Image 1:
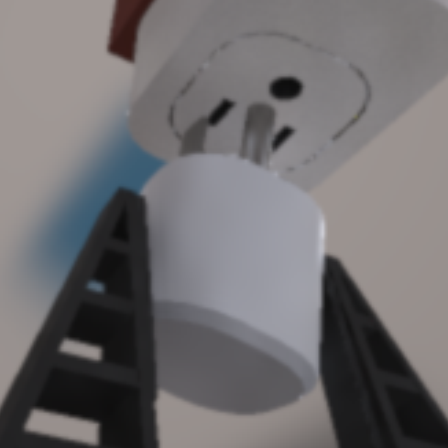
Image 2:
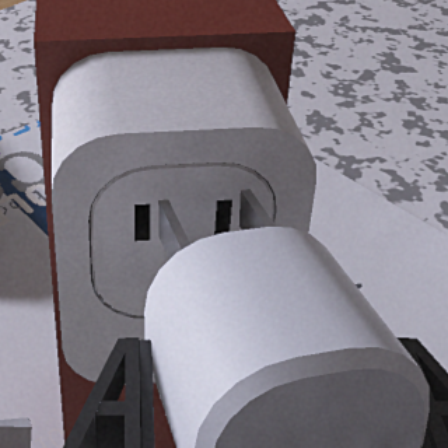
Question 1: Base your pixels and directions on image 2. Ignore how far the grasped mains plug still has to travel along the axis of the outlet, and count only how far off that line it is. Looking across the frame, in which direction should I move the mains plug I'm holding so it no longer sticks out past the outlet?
To the left.
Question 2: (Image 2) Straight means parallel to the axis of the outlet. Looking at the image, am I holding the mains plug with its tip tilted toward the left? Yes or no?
Yes
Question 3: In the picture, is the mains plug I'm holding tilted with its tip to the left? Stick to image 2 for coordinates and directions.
Yes
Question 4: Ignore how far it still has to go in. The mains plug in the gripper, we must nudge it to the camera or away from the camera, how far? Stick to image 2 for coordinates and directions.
Away from the camera, 2.8 mm.
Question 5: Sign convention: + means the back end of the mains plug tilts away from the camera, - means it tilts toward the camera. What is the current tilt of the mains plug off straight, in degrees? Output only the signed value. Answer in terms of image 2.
-6
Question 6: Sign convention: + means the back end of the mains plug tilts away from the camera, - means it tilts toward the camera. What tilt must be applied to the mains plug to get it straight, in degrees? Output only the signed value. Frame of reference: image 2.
+6
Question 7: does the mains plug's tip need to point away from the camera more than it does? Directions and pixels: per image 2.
no
